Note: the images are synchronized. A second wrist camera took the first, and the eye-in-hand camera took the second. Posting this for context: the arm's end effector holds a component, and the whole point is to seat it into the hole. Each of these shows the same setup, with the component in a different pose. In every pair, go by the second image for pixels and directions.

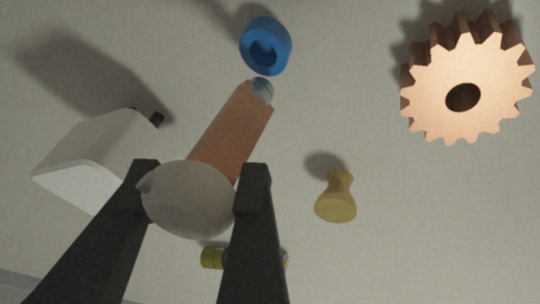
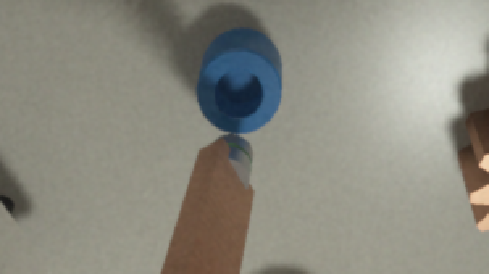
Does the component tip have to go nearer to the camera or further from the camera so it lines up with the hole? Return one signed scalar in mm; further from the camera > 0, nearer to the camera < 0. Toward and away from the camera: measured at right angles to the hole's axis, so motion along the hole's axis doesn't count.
-8.4
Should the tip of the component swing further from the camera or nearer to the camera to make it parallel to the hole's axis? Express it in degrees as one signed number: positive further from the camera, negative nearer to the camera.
-2.2
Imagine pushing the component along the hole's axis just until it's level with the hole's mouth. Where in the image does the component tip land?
(233, 136)
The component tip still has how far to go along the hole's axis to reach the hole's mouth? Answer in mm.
6.2 mm

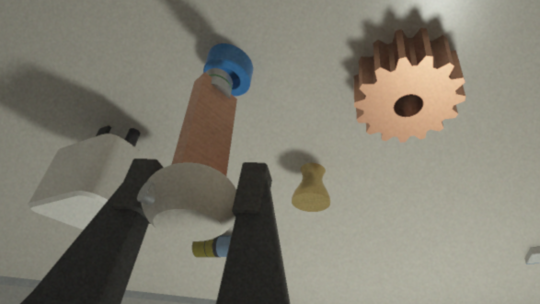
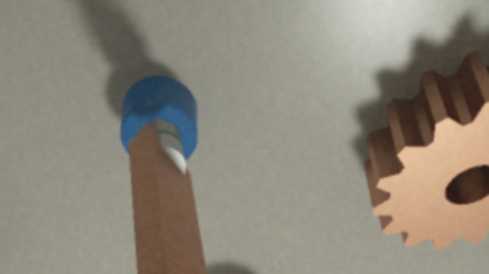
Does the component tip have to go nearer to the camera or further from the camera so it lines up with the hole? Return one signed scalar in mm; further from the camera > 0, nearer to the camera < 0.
5.5
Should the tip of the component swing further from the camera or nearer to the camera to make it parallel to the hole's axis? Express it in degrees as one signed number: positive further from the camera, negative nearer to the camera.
-6.3
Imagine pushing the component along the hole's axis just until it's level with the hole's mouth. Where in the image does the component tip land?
(159, 114)
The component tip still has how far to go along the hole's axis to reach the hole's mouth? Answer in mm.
7.3 mm

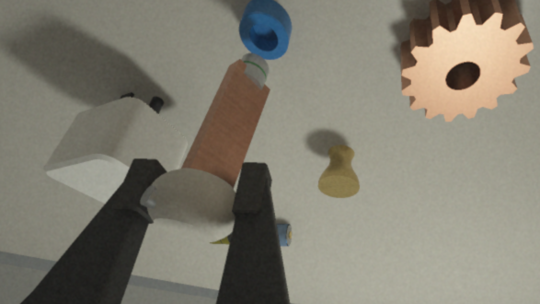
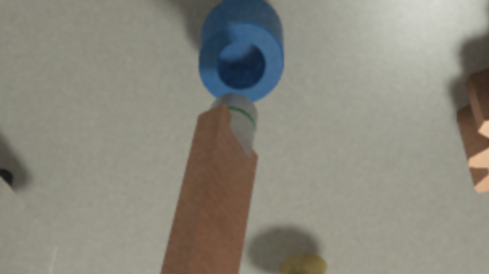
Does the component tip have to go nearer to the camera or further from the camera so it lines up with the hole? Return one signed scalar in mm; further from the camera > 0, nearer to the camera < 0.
-1.7
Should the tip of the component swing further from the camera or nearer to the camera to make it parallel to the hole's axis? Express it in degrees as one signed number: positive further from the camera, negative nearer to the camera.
2.8
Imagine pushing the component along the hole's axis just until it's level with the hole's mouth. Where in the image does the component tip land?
(235, 75)
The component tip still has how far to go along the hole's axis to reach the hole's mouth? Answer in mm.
11.0 mm
